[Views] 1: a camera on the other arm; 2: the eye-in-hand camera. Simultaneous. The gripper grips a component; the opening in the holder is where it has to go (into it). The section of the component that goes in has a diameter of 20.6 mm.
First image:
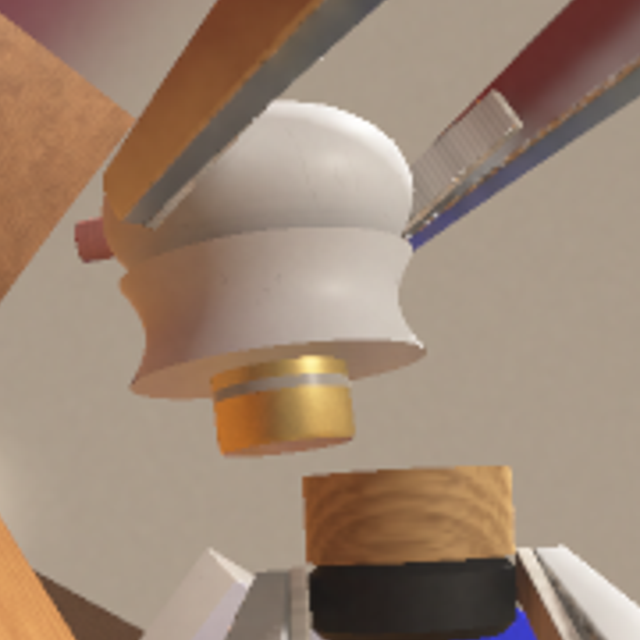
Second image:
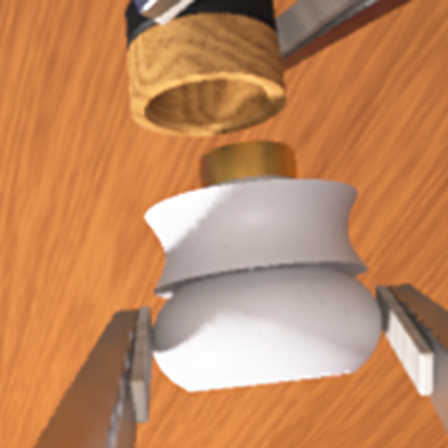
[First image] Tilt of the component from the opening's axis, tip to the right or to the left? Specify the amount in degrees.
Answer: 4° right
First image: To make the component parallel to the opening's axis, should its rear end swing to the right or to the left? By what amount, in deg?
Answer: 4° right
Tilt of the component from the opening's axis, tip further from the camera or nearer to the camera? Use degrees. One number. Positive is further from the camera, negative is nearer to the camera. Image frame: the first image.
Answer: -2
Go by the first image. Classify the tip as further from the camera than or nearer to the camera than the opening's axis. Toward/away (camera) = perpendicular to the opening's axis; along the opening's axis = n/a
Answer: further
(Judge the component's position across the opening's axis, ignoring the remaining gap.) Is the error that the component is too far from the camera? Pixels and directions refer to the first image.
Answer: Yes
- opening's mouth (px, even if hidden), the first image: x=406, y=472
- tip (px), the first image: x=288, y=447
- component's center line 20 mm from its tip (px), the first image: x=271, y=317
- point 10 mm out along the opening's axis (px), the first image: x=402, y=404
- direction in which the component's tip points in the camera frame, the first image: [0.13, 0.99, 0.07]
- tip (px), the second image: x=246, y=154
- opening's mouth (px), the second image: x=209, y=107
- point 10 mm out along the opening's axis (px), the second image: x=213, y=154
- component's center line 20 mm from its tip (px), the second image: x=257, y=246
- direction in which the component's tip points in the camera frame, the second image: [-0.11, -0.99, 0.05]
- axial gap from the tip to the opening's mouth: 4.7 mm
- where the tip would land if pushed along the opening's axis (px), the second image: x=243, y=134
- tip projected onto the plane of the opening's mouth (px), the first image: x=289, y=478
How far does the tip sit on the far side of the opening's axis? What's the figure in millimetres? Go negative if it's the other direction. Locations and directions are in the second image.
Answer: 16.4
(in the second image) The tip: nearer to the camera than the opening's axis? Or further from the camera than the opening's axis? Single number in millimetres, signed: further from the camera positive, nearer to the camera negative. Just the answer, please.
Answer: 16.4
